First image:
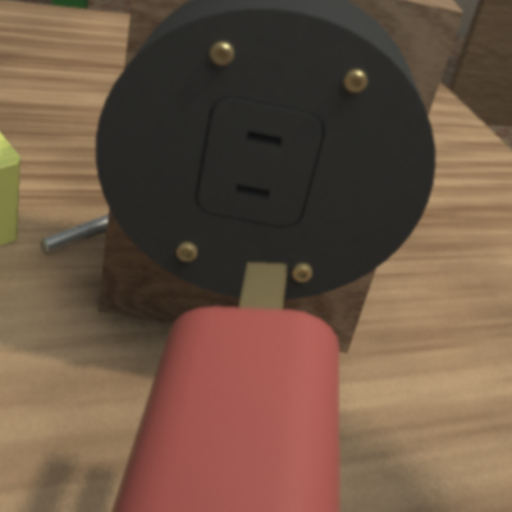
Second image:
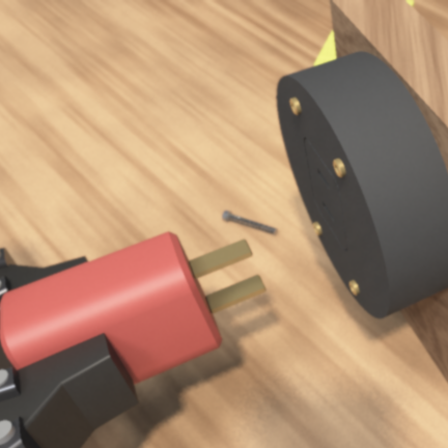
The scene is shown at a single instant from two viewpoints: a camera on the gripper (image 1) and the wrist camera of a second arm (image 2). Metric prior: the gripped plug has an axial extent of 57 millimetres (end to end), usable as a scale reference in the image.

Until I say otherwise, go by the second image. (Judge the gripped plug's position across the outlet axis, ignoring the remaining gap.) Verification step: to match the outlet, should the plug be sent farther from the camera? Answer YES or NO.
NO

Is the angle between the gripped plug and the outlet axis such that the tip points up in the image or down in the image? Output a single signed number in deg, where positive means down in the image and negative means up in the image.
0

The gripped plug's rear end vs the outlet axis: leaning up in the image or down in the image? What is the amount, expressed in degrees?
0 degrees

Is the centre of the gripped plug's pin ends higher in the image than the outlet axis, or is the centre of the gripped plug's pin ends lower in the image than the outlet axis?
lower

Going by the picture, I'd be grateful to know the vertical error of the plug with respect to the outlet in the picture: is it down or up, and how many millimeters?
Down, 10.0 mm

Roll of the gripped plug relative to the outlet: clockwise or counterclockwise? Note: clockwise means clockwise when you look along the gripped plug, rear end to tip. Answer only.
counterclockwise

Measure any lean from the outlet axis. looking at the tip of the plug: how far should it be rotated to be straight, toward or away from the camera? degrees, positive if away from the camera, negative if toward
+3°

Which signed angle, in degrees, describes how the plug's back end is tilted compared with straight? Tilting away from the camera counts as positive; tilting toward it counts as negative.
+3°

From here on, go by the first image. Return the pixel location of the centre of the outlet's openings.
(258, 165)

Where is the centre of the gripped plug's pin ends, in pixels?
(268, 294)

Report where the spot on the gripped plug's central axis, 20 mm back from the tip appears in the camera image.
(252, 409)

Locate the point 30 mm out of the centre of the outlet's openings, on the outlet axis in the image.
(241, 276)

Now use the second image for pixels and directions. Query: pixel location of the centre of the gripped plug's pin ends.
(256, 265)

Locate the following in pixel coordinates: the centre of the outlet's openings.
(325, 195)

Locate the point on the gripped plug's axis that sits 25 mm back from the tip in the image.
(162, 303)

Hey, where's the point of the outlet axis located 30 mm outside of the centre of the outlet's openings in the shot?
(218, 238)

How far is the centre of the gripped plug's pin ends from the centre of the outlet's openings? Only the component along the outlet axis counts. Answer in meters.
0.0236 m

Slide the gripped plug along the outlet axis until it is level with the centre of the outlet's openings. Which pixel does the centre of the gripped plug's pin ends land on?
(337, 231)

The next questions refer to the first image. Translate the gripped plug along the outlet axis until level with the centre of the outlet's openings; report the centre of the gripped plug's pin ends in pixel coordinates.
(276, 206)
